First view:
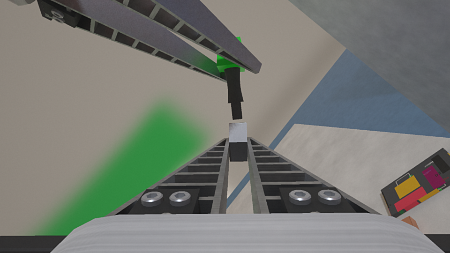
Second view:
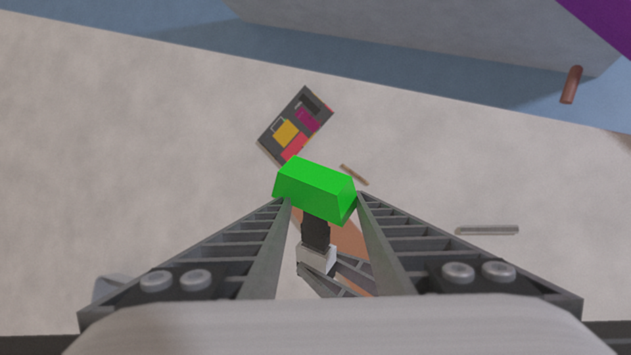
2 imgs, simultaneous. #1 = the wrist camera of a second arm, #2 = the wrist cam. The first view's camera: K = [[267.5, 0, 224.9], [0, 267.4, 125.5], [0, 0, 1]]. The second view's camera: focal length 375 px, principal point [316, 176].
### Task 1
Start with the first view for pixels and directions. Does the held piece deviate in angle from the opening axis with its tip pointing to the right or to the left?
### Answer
right
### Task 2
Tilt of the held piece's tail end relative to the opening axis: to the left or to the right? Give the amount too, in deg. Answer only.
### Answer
left, 5 deg
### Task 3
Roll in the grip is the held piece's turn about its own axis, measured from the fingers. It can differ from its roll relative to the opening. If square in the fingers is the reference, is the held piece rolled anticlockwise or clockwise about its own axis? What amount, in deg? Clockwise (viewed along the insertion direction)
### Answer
clockwise, 31 deg
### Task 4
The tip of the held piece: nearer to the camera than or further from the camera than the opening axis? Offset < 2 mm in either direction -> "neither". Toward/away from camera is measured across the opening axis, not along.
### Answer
neither
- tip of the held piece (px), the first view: [237, 119]
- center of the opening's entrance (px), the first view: [237, 122]
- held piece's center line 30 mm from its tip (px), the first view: [232, 72]
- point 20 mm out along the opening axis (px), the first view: [237, 91]
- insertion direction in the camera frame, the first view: [0.02, 1.00, 0.02]
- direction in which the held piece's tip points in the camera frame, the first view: [0.11, 0.99, 0.06]
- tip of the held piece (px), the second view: [315, 242]
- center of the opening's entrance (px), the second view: [315, 245]
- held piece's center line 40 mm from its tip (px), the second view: [314, 187]
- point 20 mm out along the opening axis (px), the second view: [315, 217]
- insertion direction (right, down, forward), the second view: [0.01, 0.80, 0.60]
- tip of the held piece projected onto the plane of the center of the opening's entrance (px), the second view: [315, 245]
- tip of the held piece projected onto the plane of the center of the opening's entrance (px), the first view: [237, 122]
